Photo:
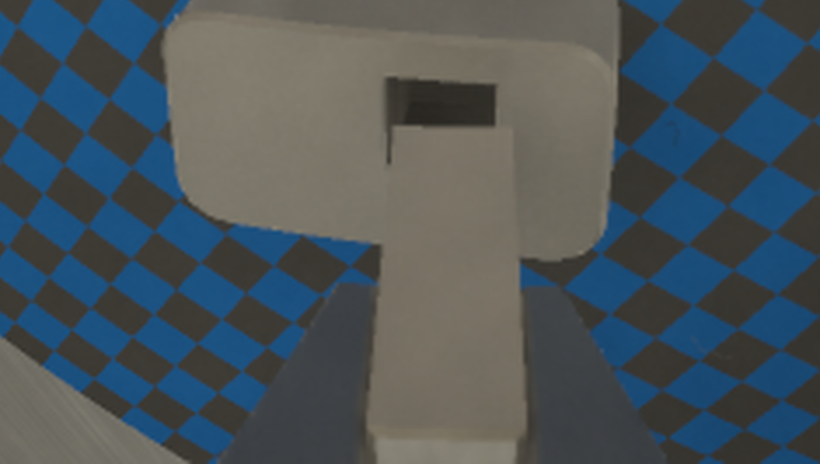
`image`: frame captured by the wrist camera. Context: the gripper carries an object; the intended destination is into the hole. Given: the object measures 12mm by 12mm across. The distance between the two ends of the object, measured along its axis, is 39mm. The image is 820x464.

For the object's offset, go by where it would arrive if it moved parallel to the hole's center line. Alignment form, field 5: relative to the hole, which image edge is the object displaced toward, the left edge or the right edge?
Right edge
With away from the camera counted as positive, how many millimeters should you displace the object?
1 mm
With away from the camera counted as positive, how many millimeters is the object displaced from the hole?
-1 mm
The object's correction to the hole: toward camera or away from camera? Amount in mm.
Away from camera, 1 mm.
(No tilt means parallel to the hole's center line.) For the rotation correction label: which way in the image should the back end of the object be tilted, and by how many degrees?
Left, 10°
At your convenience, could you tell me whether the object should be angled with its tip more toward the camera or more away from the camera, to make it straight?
Away
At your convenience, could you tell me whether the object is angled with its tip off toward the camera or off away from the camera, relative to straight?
Toward
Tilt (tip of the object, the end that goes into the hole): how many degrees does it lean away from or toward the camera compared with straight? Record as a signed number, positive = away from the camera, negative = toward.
-6°
